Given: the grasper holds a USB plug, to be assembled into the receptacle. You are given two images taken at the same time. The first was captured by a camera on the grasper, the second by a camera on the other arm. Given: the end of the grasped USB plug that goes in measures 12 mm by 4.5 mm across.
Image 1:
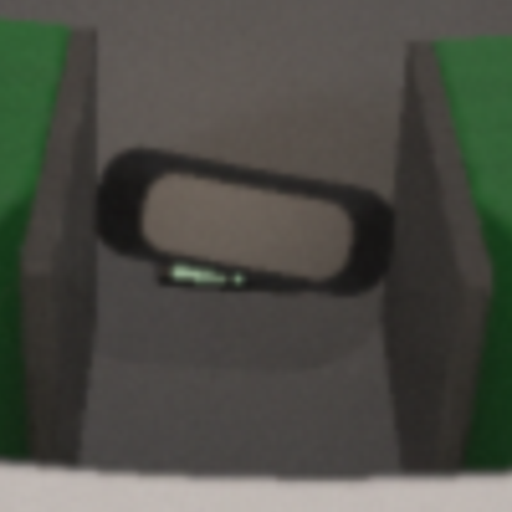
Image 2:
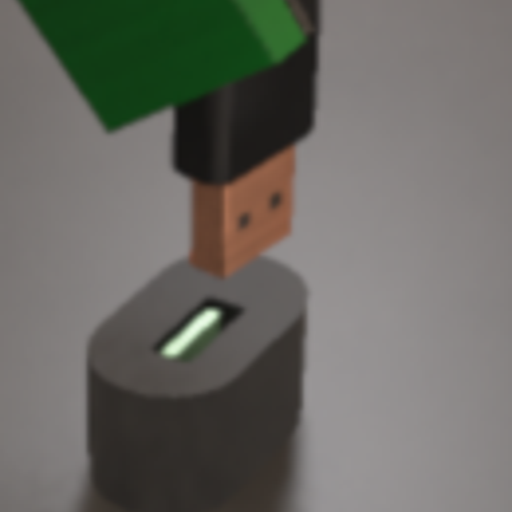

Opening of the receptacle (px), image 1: x=231, y=263
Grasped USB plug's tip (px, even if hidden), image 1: x=236, y=211
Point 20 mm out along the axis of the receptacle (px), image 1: x=235, y=279
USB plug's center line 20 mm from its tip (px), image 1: x=242, y=220
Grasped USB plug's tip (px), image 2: x=241, y=250
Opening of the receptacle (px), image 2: x=198, y=328
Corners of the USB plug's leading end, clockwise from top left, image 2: x=188, y=266, x=258, y=220, x=292, y=234, x=222, y=281
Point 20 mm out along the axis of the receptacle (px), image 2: x=201, y=168
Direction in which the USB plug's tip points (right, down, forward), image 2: [0.02, 0.84, 0.54]
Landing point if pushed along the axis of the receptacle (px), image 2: x=238, y=342
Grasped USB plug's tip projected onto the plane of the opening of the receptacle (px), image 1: x=233, y=208
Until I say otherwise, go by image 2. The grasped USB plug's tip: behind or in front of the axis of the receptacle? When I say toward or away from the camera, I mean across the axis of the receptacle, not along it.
In front
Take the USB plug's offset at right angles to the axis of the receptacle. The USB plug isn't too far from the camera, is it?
No, it isn't.
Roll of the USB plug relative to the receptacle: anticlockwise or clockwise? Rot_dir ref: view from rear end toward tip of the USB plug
Clockwise
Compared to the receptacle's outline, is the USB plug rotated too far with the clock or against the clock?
with
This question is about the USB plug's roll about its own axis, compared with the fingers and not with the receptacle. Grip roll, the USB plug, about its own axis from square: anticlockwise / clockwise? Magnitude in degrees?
9° clockwise
